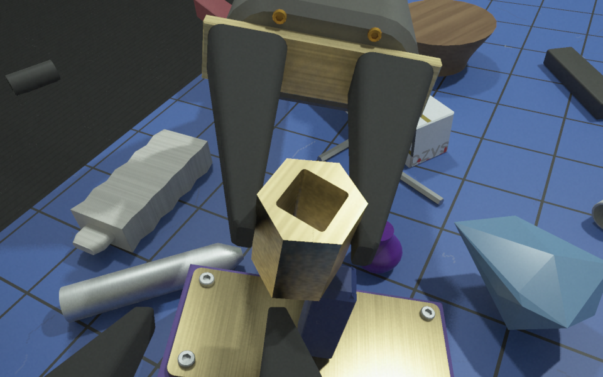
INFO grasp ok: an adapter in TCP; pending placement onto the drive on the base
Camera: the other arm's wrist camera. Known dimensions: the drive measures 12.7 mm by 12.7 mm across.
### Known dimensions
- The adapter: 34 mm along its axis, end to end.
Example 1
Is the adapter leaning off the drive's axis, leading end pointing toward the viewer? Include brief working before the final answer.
If it were straight, the adapter would be seen about 38° from end-on
It's seen about 27° from end-on
Its tail end leans 38 - 27 = 11° toward the viewer, so its leading end points away from the viewer
Final answer: no
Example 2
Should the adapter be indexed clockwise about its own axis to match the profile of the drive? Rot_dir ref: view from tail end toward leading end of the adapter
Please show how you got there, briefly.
Across its leading end, its midline runs from (263, 242) to (330, 283)
Matched to the drive, that would run from (257, 257) to (334, 268)
So it's rolled about 26° clockwise
Final answer: no
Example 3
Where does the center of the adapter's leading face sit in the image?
(296, 262)
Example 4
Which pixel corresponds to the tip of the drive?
(337, 277)
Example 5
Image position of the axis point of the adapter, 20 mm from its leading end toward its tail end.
(305, 228)
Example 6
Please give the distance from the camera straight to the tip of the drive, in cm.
14.8 cm
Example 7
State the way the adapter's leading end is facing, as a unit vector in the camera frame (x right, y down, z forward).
[-0.12, 0.56, 0.82]
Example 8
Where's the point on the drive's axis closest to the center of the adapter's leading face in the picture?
(340, 269)
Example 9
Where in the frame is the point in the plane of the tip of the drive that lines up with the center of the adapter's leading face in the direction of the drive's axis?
(294, 271)
